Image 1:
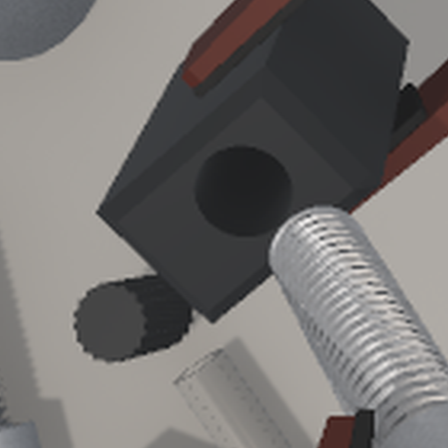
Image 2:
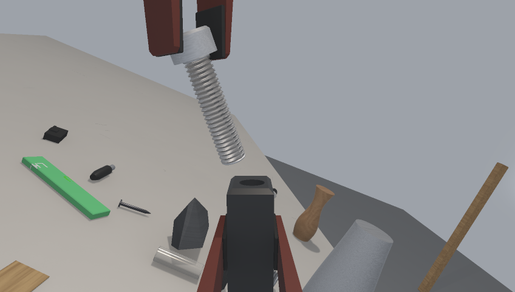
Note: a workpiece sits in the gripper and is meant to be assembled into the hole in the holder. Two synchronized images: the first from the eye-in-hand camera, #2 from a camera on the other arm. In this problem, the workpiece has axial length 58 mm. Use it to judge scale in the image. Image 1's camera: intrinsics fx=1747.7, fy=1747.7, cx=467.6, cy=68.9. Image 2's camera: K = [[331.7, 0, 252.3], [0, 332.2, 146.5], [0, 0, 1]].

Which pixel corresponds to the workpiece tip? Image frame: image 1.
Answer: (316, 248)
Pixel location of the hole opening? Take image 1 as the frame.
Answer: (243, 191)
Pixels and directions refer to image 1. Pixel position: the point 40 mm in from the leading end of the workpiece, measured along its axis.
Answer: (425, 439)
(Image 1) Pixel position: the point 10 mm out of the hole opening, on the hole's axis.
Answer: (231, 225)
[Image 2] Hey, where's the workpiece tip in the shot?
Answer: (233, 159)
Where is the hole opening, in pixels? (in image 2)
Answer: (251, 182)
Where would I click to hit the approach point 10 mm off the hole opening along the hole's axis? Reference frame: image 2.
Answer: (251, 162)
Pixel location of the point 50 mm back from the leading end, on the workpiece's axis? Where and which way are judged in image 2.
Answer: (193, 51)
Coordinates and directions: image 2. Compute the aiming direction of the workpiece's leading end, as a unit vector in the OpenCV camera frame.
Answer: [0.31, 0.89, 0.35]
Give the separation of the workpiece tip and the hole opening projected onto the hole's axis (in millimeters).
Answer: 12.5 mm
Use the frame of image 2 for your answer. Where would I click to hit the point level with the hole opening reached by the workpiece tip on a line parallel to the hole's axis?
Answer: (234, 186)
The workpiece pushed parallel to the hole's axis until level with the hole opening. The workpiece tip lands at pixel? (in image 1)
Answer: (327, 205)
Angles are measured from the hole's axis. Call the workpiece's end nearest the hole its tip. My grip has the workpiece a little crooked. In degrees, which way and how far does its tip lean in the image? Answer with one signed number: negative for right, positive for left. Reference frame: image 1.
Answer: 22°
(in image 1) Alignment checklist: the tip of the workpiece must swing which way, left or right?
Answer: right
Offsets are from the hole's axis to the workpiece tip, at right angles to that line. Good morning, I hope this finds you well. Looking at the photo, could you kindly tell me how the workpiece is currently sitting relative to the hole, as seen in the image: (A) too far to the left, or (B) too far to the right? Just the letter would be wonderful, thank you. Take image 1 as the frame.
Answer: B
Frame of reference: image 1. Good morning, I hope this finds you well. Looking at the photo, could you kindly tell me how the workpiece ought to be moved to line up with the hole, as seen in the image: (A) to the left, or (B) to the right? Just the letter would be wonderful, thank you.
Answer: A
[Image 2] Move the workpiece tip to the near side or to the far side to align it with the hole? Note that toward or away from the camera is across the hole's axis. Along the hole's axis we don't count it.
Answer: far side
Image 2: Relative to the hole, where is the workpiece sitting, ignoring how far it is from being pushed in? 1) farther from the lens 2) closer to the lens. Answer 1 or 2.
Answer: 2
